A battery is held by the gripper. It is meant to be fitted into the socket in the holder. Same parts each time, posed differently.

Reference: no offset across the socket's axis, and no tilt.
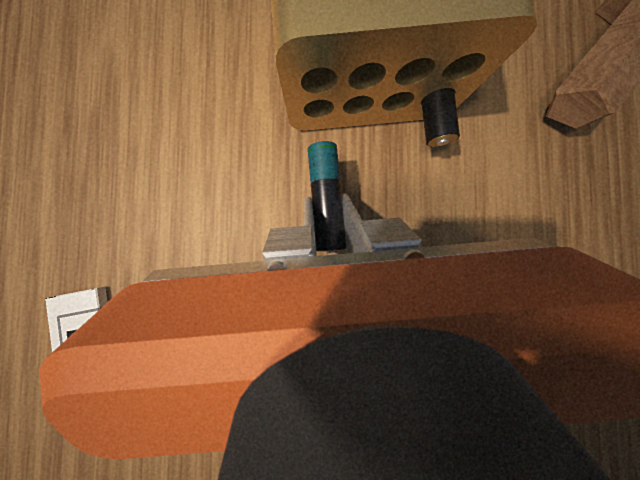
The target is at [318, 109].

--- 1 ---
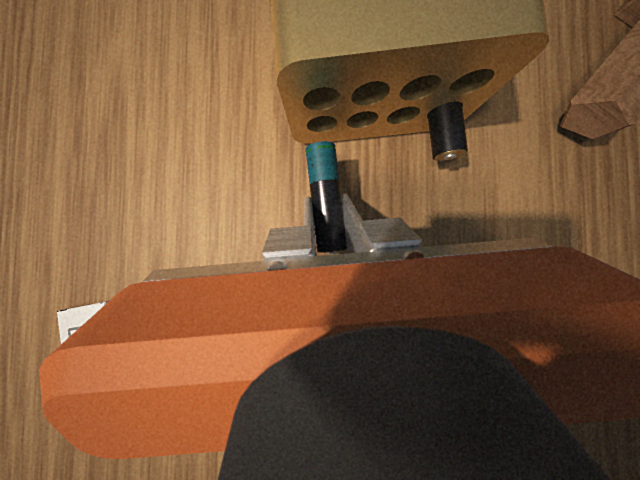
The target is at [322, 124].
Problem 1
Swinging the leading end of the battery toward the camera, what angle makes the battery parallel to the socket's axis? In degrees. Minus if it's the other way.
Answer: -3

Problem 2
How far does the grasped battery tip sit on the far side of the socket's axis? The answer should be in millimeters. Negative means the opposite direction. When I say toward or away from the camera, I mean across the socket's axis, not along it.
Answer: -0.8

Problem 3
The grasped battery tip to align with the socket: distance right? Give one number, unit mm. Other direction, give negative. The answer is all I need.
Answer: 1.8

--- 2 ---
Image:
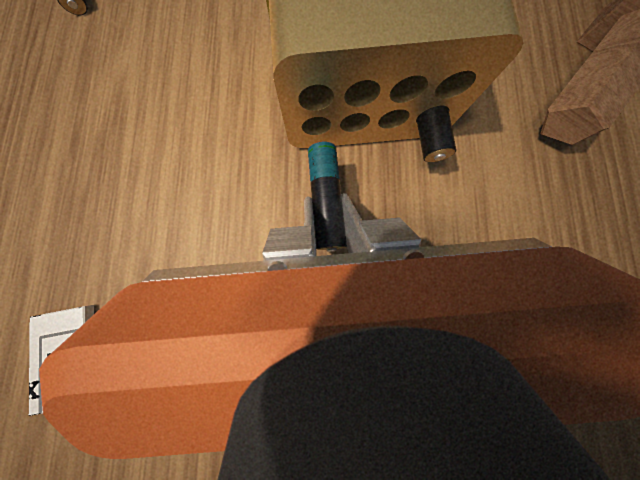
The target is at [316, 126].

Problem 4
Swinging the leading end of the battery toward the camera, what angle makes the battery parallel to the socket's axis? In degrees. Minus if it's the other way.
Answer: 0

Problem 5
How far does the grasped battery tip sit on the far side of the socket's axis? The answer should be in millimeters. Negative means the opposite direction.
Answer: 1.6

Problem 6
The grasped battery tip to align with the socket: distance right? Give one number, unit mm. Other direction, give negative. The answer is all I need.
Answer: -1.6

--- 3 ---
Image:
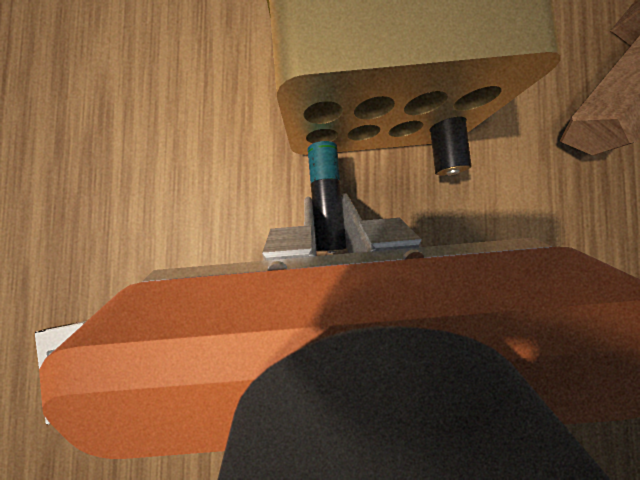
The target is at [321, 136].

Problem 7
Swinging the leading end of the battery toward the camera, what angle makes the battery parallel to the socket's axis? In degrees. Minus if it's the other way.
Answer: 0

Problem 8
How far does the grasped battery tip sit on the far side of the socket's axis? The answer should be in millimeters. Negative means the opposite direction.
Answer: 5.1

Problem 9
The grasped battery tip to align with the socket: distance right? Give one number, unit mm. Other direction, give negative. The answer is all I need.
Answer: 0.3

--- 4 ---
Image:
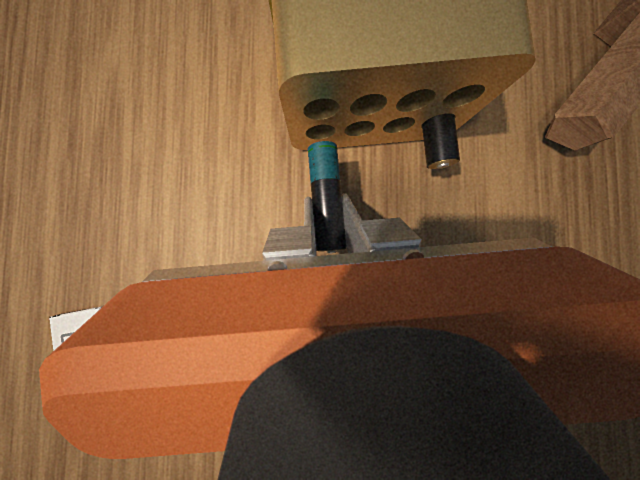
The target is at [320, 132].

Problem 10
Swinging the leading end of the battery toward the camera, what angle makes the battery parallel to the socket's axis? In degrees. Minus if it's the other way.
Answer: 0

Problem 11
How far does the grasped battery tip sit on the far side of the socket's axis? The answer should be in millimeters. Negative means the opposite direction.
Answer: -1.9

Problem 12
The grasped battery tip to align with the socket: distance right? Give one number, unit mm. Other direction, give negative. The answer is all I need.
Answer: -0.2

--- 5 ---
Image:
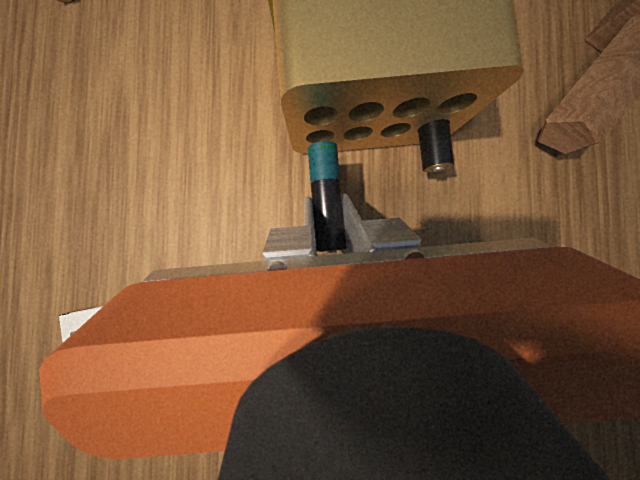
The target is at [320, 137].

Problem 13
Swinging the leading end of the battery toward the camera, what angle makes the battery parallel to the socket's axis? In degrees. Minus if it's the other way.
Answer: -1

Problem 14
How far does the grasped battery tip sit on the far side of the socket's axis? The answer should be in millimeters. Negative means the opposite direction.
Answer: -6.9

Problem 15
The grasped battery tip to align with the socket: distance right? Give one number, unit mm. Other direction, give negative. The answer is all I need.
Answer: -0.5

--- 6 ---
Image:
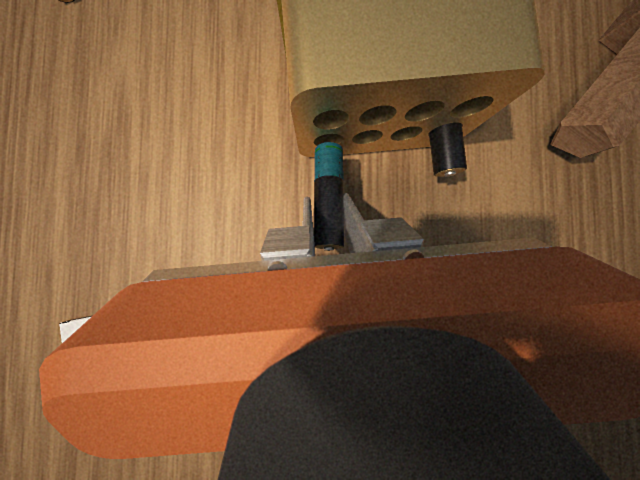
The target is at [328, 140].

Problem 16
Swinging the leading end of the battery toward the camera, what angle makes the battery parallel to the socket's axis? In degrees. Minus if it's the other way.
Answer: 10

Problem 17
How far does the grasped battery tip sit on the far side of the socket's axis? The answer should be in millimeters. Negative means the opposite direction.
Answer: 2.5

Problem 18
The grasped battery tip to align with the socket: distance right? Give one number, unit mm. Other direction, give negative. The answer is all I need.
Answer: 0.3

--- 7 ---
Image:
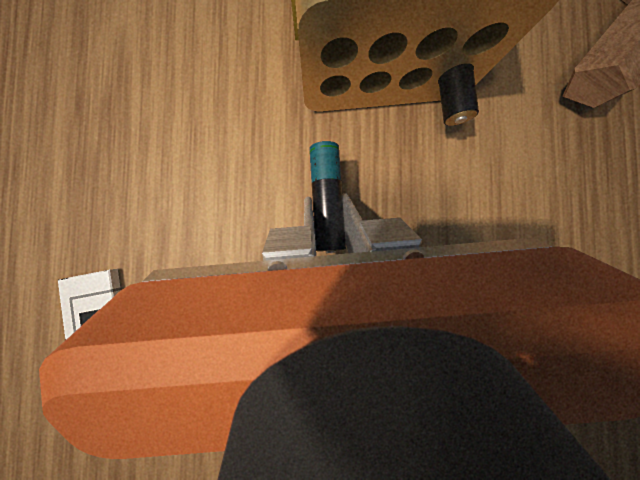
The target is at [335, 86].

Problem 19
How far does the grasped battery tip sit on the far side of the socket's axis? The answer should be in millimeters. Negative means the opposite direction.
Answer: 0.7

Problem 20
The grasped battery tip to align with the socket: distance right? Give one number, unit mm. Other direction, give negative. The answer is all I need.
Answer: 8.0
